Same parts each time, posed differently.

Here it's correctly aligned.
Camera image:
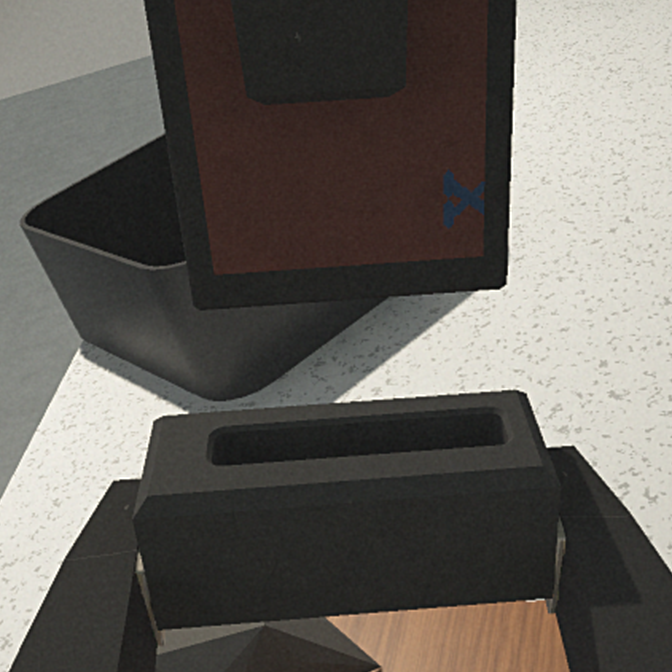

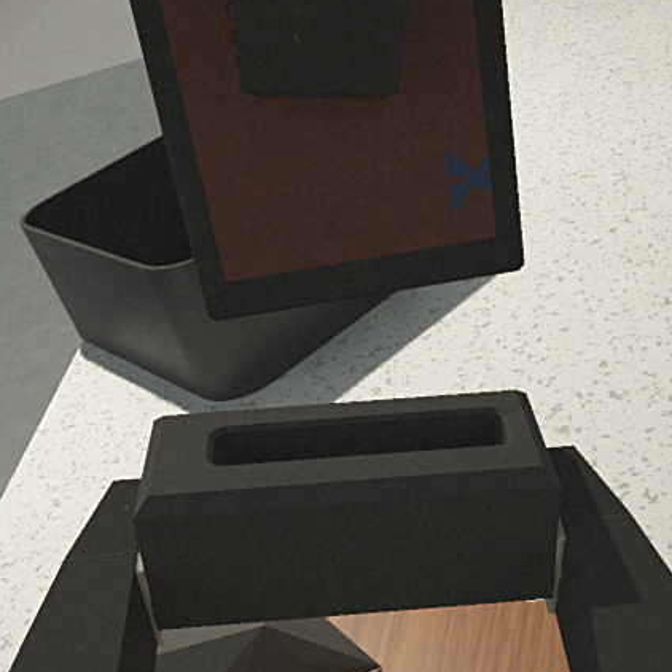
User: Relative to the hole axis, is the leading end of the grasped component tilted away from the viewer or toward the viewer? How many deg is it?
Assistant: 6° toward

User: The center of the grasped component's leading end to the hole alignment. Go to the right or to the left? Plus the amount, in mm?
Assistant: 2 mm left
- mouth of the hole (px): (359, 435)
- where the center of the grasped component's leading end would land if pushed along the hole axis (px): (374, 442)
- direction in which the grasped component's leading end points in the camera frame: [0.15, 0.87, 0.46]

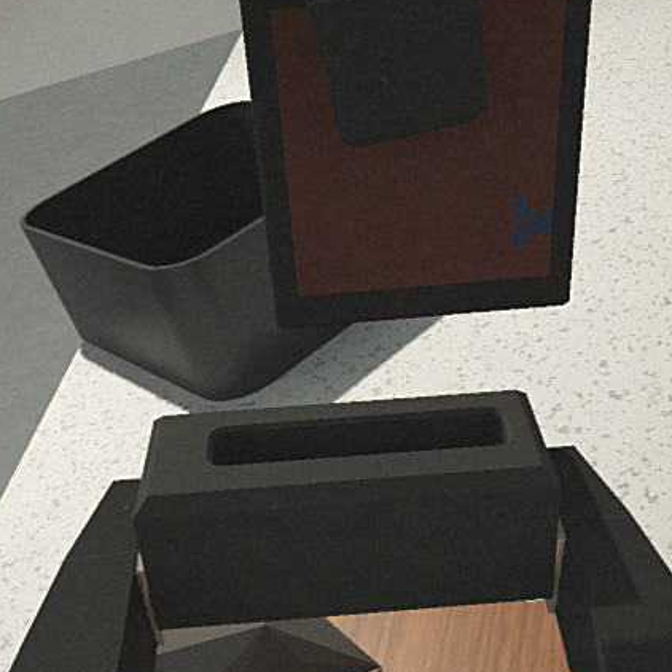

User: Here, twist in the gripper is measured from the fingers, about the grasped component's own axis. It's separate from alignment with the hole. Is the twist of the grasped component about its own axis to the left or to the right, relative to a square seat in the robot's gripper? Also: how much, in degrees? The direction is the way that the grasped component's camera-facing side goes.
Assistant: 0°

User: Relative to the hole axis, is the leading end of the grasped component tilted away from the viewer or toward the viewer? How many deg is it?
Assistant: 1° away

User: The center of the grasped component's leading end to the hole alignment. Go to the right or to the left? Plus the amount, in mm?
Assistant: 9 mm left
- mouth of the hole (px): (359, 435)
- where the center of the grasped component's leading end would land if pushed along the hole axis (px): (423, 409)
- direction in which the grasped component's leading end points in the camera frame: [0.04, 0.83, 0.56]

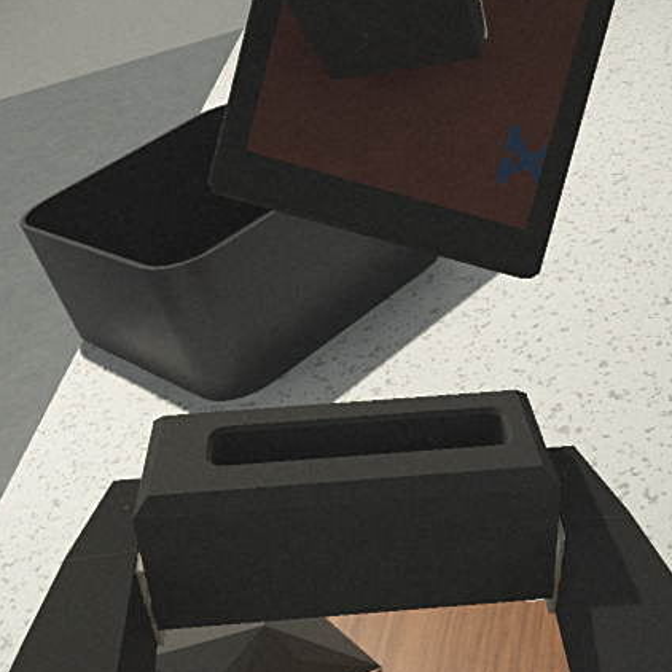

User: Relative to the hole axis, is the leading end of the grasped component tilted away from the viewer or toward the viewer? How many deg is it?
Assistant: 28° toward

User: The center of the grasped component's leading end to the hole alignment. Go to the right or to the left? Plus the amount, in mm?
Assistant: 3 mm left
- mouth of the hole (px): (359, 435)
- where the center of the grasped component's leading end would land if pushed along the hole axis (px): (384, 460)
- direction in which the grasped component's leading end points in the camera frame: [-0.25, 0.96, 0.09]
